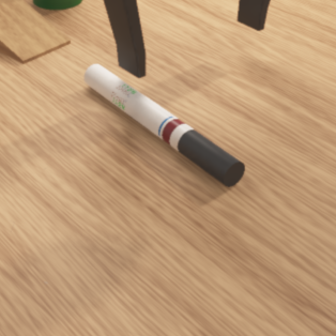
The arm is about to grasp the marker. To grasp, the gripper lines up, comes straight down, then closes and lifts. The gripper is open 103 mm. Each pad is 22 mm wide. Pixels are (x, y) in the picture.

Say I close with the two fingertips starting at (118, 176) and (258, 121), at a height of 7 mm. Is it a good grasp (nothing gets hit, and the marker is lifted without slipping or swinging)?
Yes.
